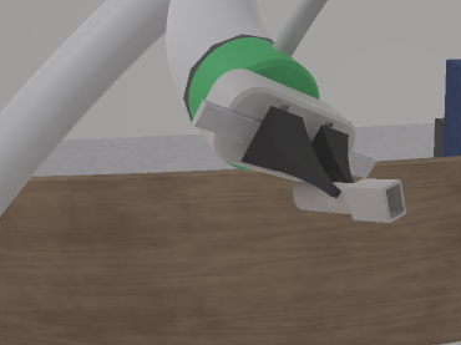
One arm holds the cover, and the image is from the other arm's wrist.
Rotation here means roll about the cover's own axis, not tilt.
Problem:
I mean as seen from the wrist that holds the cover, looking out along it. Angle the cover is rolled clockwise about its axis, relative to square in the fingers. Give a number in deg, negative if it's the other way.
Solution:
+27
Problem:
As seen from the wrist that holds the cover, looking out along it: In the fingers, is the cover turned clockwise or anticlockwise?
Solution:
clockwise
